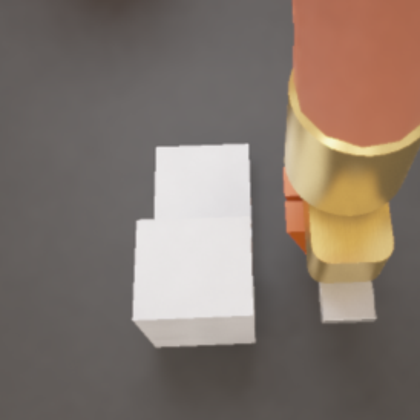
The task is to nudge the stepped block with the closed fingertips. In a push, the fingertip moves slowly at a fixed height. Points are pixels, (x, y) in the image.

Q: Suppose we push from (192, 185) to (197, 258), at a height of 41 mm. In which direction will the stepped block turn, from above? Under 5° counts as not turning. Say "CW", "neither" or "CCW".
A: neither
